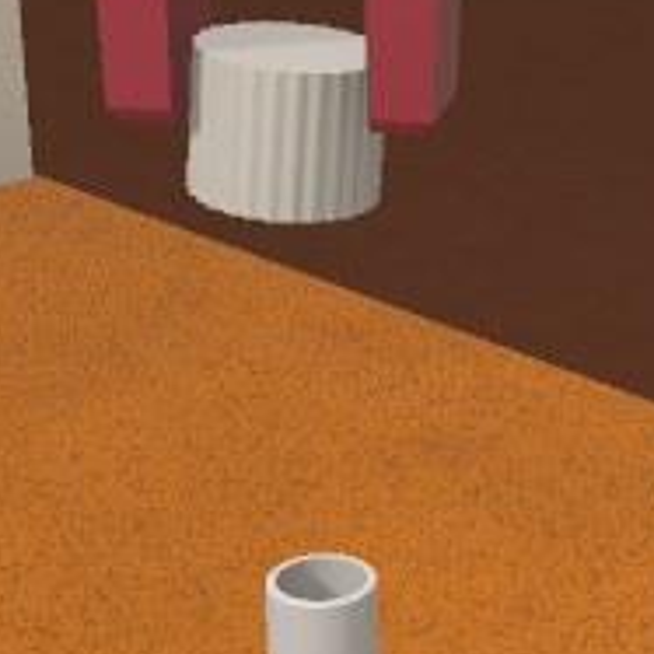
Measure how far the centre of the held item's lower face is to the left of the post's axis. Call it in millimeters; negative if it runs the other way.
2
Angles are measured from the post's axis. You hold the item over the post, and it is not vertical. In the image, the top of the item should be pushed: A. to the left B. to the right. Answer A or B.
A
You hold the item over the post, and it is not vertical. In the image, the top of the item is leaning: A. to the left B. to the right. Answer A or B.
B
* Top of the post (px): (321, 578)
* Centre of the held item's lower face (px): (284, 190)
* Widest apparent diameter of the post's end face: 112 px
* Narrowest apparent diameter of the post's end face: 53 px
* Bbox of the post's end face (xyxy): [265, 552, 377, 605]
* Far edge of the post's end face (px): (320, 552)
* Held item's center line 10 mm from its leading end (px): (289, 89)
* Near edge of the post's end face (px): (322, 605)
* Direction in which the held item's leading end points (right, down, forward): [-0.11, 0.92, 0.37]
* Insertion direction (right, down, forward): [-0.03, 0.93, 0.37]
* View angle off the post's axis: 62°
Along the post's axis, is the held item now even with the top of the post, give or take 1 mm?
No
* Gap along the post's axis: 42 mm
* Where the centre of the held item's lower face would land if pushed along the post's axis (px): (297, 578)
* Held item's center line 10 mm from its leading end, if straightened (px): (280, 88)
